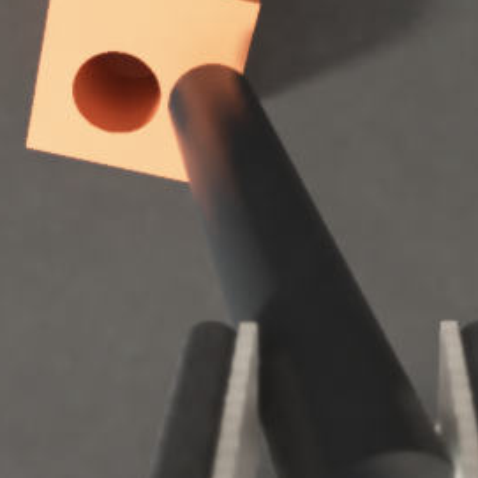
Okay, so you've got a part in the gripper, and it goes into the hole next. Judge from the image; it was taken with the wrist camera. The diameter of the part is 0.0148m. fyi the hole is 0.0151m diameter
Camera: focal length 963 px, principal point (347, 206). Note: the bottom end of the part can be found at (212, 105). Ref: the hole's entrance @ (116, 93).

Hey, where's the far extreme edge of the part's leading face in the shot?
(204, 145)
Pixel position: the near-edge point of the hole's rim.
(123, 52)
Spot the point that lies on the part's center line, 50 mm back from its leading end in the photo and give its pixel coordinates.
(271, 249)
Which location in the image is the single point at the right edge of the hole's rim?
(160, 101)
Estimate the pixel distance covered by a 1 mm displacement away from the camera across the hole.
5.4
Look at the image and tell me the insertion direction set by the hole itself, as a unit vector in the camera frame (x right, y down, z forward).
[-0.11, -0.45, 0.89]
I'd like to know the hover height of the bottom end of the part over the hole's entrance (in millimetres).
7 mm
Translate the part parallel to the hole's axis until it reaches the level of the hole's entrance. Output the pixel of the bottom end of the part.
(212, 90)
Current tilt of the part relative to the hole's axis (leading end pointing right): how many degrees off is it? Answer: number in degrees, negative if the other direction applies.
-9
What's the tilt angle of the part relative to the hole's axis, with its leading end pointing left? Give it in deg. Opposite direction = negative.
9
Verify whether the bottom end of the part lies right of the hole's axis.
yes
